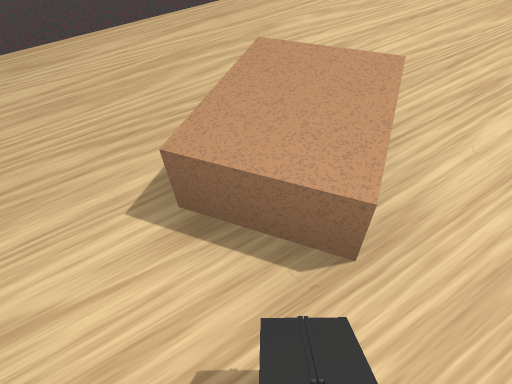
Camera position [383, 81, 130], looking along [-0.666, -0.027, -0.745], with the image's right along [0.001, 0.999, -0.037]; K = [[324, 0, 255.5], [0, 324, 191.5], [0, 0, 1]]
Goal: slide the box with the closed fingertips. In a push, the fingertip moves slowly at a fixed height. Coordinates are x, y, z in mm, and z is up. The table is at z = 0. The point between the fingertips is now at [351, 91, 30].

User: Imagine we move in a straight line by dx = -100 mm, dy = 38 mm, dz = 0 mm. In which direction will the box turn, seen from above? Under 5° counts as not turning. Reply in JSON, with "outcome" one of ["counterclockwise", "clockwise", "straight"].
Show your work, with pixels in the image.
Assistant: The push goes from [303, 337] to [359, 126].
In the image, it goes mostly up.
The center of mass is at [297, 127]. Projected to the push's height, it's at [299, 111].
The push's line passes right of the center of mass.
Pushing up, right of the center of mass, turns it counterclockwise.
Answer: {"outcome": "counterclockwise"}

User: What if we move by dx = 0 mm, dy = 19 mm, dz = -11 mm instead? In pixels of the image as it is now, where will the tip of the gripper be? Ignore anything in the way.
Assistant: [359, 348]

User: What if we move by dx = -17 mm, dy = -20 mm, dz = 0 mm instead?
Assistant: [238, 284]

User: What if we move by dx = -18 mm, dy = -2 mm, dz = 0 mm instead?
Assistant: [290, 282]

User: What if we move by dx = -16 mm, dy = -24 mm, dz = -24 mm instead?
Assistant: [232, 315]

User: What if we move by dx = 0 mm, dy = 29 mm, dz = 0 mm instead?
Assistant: [403, 336]

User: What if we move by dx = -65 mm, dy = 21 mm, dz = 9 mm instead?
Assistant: [341, 160]
